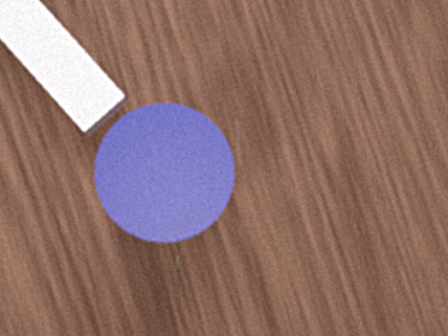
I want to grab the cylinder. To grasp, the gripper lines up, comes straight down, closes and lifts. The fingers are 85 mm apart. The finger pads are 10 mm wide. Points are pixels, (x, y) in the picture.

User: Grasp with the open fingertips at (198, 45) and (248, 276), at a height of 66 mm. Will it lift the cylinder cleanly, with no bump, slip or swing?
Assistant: No.
